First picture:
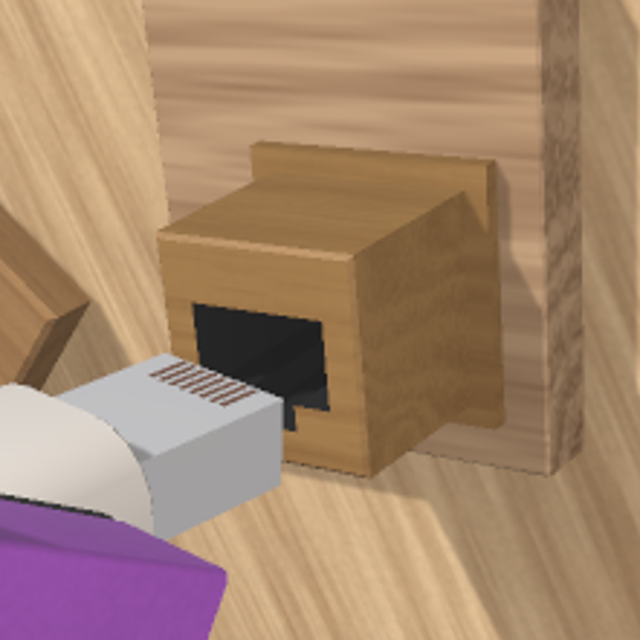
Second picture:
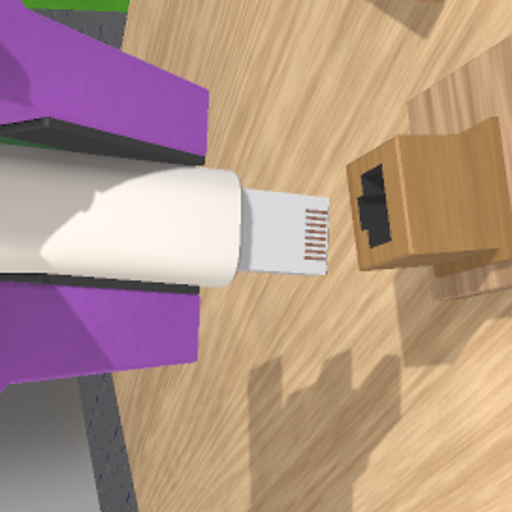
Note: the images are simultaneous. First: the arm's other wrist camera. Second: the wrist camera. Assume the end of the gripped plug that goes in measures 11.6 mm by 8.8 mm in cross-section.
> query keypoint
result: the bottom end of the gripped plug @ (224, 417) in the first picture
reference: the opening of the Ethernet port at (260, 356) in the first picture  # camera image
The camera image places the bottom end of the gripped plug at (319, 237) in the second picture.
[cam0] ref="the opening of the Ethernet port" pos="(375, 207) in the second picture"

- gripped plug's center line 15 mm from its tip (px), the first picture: (70, 484)
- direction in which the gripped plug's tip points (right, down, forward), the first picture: [0.69, -0.41, 0.60]
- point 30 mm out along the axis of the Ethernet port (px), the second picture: (194, 216)
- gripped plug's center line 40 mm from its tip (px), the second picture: (54, 214)
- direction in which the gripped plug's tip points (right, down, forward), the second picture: [0.91, 0.04, 0.41]
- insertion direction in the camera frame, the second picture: [0.92, -0.09, 0.38]
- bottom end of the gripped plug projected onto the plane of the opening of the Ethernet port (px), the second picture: (378, 234)
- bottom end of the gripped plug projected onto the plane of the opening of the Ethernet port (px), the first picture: (306, 365)
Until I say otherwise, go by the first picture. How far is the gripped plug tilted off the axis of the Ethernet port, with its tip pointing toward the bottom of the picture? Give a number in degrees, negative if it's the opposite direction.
6
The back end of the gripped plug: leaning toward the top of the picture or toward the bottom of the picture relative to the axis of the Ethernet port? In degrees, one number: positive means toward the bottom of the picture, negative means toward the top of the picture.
-6
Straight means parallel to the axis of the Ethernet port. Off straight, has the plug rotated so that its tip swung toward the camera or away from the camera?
Toward the camera
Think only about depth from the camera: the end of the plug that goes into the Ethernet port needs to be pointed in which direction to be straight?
Away from the camera
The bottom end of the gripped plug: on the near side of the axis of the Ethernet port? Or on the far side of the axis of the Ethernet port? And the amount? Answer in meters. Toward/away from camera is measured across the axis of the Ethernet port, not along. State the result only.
near side, 0.0036 m
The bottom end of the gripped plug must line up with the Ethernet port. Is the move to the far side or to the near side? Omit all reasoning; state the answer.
far side
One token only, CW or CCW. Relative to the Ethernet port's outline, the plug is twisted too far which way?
CW
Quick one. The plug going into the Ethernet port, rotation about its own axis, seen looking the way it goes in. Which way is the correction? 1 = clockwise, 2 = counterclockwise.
2
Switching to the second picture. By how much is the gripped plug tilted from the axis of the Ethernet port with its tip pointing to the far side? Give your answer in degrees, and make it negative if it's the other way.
2
